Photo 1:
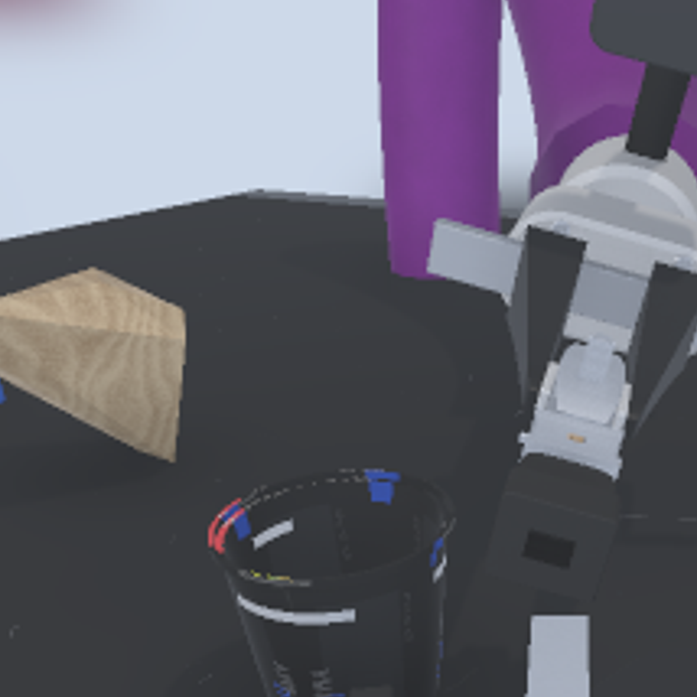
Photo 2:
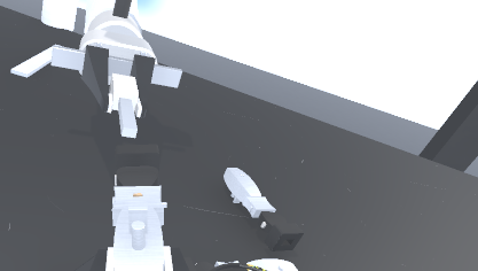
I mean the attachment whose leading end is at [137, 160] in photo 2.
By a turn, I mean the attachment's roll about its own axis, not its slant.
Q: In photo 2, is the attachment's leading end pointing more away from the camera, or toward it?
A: Away
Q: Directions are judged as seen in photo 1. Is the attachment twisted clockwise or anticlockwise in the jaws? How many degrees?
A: 0°
